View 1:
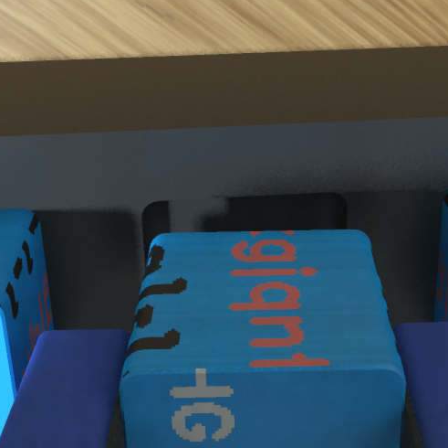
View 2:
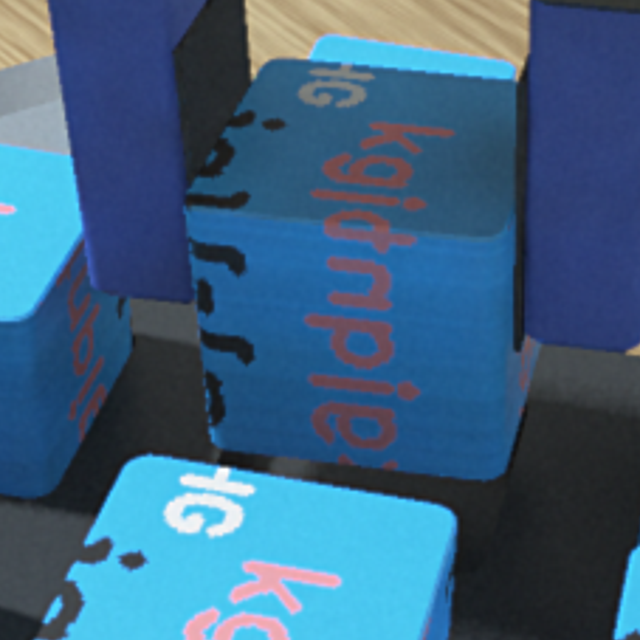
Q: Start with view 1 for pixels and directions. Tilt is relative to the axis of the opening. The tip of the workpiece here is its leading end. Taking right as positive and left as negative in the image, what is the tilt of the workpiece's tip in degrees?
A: 4°

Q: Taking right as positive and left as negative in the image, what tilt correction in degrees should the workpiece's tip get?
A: -4°

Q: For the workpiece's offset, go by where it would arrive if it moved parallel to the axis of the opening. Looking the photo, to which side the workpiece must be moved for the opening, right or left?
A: Left

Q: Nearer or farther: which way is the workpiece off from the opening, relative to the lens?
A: Nearer
